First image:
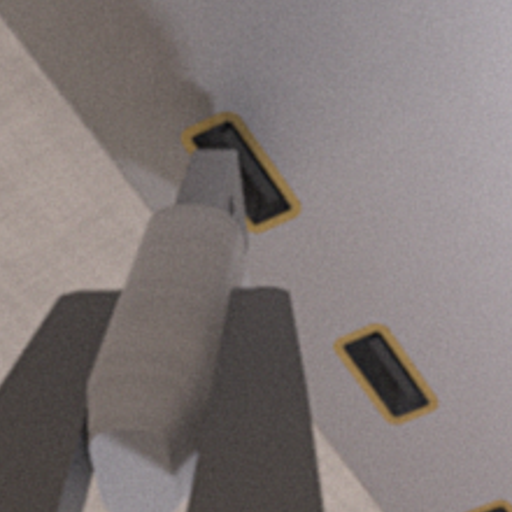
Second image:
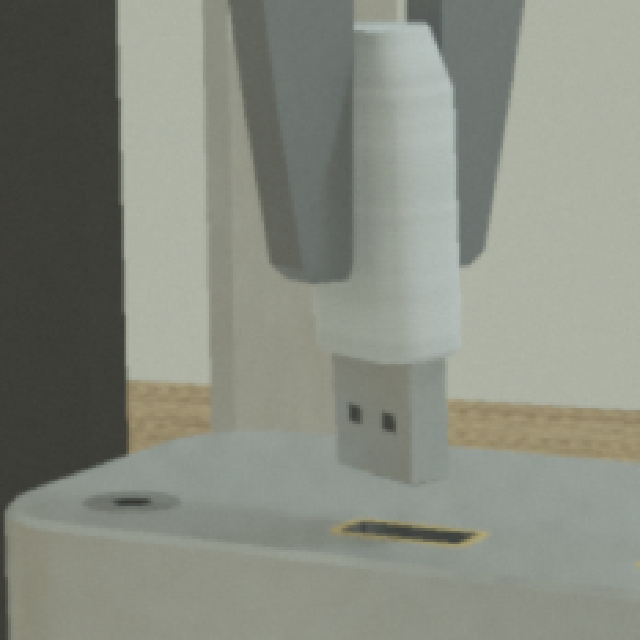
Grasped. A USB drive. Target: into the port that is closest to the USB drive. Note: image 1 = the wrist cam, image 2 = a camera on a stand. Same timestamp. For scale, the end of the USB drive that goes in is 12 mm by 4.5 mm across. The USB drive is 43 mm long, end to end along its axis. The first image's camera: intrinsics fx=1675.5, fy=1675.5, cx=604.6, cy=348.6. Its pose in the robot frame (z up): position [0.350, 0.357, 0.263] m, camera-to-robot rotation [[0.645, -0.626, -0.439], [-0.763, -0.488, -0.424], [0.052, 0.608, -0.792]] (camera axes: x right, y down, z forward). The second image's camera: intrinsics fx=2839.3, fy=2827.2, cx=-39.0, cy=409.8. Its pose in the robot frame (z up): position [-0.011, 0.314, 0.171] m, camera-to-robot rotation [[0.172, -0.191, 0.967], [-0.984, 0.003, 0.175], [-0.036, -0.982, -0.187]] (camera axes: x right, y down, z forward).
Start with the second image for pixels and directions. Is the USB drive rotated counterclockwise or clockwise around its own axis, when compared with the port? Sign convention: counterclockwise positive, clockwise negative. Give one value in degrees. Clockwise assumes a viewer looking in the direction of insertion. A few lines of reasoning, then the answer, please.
Across its tip, its midline runs from (373, 475) to (411, 467)
Matched to the port, that would run from (382, 477) to (402, 466)
So it's rolled about 26° clockwise
Answer: -26
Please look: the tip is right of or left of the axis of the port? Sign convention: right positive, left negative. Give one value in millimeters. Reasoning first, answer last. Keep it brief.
Tip at (392, 471), port at (408, 532)
Gap along the axis ≈ 6.1 mm
Pushed straight in, it lands at (393, 533)
Its miss has a component of 15.9 px left
Scale that way ≈ 10.52 px/mm
Offset = 15.9 / 10.52 = 1.5 mm
Answer: -1.5
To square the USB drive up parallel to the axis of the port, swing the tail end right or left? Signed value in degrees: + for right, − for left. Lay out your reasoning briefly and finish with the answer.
Tip at (392, 471)
30 mm back along its center line: (381, 162)
If it were straight, that would be at (390, 160)
The difference has a component of 8.8 px left
At about 10.8 px/mm, that's 8.8 / 10.8 = 0.8 mm
Its tail end leans asin(0.8 / 30) = 2° that way, so its tip points right
Answer: 2
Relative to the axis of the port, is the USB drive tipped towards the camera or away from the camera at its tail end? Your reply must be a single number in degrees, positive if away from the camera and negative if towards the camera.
-2
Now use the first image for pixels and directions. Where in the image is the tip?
(221, 198)
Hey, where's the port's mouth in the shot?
(242, 173)
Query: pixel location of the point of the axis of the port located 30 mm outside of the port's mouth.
(203, 342)
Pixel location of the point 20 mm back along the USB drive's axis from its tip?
(185, 313)
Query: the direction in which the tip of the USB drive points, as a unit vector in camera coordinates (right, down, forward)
[-0.01, -0.62, 0.79]
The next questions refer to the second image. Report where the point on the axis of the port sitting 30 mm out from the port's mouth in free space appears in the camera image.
(406, 224)
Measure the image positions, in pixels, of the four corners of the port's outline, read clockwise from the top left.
(337, 531), (361, 520), (481, 533), (458, 545)
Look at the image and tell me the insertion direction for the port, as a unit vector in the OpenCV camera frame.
[0.04, 0.98, 0.19]
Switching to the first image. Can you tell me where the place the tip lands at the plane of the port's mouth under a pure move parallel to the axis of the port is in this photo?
(229, 167)
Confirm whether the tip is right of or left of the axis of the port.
Left
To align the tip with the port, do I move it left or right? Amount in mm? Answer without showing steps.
1.5 mm right
